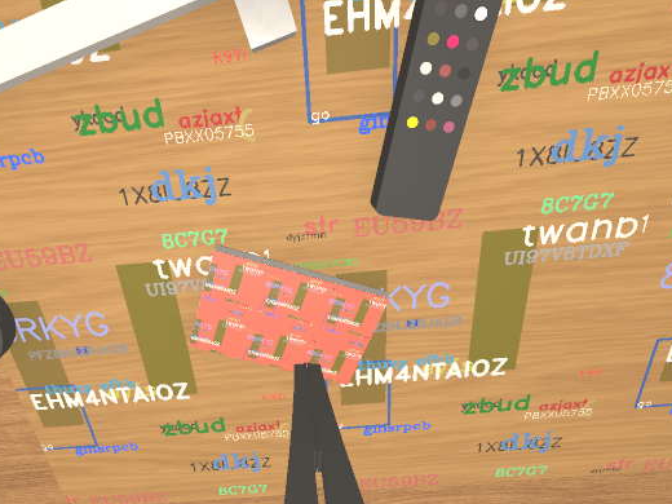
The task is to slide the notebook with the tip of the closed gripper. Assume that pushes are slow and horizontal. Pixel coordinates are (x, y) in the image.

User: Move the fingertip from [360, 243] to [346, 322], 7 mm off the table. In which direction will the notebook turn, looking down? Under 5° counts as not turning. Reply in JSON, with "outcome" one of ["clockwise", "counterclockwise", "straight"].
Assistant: {"outcome": "clockwise"}
